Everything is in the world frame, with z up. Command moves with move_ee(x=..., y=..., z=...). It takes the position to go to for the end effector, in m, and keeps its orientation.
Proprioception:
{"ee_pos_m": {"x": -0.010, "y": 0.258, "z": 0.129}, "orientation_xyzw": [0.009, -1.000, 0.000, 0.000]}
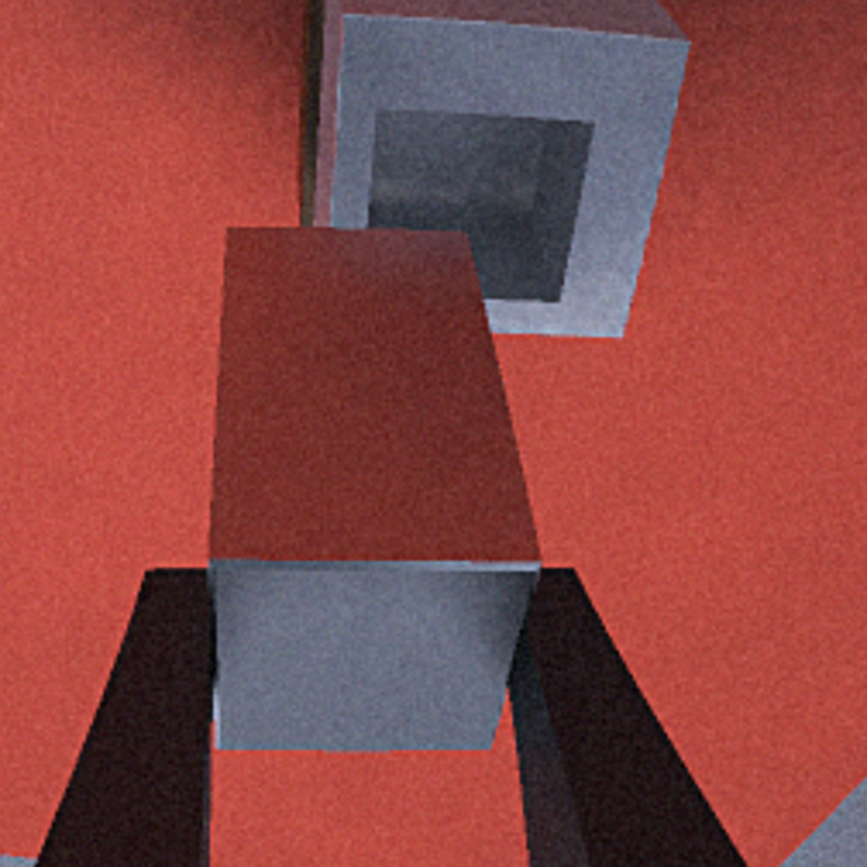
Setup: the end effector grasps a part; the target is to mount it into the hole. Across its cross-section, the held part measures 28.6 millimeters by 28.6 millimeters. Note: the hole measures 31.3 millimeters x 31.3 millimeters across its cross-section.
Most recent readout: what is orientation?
[0.009, -1.000, 0.000, 0.000]

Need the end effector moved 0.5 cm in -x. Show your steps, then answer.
Now at {"x": -0.010, "y": 0.258, "z": 0.129}
Move by {"x": -0.005, "y": 0.000, "z": 0.000}
x: -0.010 - 0.005 = -0.015
y: 0.258 + 0.000 = 0.258
z: 0.129 + 0.000 = 0.129
=> move_ee(x=-0.015, y=0.258, z=0.129)
